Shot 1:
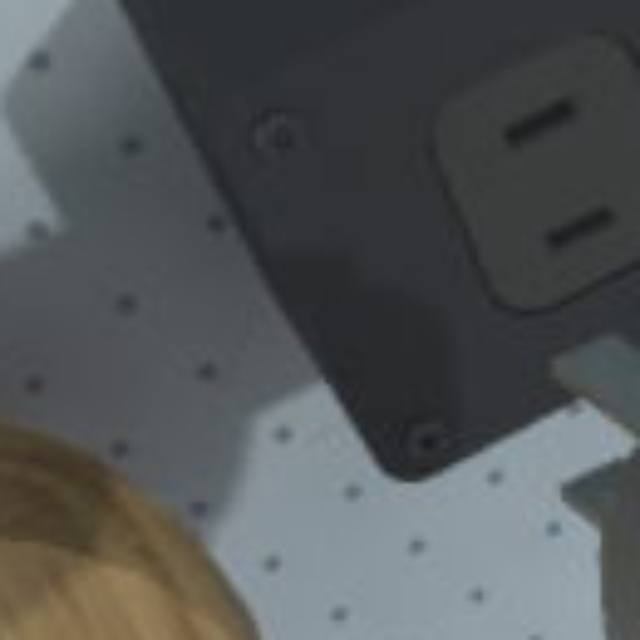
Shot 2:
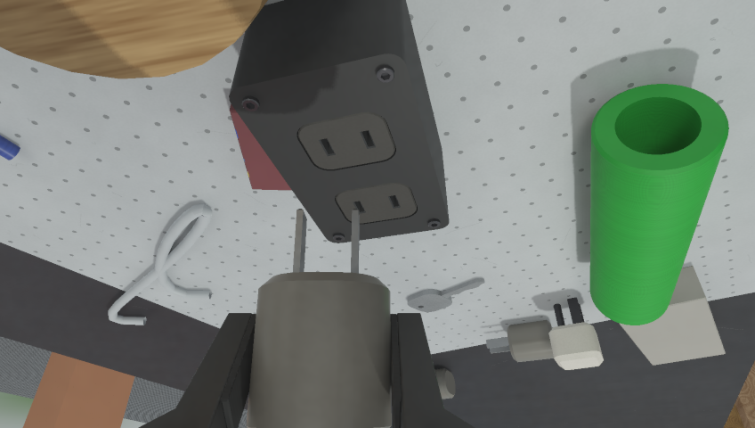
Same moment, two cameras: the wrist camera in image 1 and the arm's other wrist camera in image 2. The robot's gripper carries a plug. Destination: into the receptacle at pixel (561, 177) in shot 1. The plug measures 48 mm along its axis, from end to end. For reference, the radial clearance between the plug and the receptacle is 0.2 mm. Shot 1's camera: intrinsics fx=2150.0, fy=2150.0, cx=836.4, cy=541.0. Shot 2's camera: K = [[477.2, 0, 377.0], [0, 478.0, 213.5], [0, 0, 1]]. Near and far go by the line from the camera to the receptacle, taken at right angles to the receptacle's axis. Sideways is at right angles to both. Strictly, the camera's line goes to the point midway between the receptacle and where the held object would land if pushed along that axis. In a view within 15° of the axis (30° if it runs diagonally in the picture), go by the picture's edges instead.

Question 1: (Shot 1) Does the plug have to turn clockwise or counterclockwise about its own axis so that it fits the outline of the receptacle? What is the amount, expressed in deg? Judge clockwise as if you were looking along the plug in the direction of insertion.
counterclockwise, 15 degrees
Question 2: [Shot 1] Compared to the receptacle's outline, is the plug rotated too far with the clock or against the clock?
with
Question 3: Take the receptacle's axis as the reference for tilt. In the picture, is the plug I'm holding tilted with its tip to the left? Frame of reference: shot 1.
Yes
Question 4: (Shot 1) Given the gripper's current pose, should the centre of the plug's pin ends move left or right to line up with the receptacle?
right
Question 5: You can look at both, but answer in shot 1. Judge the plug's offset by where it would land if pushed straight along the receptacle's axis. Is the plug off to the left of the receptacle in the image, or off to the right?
It's off to the left.
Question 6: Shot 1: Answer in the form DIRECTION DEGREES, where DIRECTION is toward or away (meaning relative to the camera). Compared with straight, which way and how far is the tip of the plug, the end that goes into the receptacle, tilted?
toward 7
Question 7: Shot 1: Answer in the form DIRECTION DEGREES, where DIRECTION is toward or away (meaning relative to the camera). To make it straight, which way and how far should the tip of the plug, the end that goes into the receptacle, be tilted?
away 7
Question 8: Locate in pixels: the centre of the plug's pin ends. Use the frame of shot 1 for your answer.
(584, 415)
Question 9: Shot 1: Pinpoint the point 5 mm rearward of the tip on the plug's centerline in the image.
(620, 443)
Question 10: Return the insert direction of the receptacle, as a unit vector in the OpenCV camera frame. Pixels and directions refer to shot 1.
[-0.48, -0.57, 0.67]
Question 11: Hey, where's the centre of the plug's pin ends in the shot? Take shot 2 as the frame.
(328, 213)
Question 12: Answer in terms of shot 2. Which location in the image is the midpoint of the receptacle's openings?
(347, 143)
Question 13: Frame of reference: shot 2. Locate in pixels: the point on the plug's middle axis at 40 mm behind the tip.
(321, 394)
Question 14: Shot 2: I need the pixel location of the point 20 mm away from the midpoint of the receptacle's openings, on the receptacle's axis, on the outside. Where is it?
(344, 198)
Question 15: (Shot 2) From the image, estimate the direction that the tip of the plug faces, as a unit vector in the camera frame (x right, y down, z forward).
[0.00, -0.93, 0.36]
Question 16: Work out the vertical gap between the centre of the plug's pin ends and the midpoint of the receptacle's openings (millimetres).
33.0 mm
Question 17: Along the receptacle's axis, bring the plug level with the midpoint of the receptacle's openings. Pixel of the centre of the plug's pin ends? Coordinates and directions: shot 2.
(335, 113)
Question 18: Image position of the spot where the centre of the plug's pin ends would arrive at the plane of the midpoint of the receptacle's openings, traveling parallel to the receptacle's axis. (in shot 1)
(443, 229)
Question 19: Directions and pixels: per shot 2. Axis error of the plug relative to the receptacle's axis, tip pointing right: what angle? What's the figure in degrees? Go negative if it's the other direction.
-1
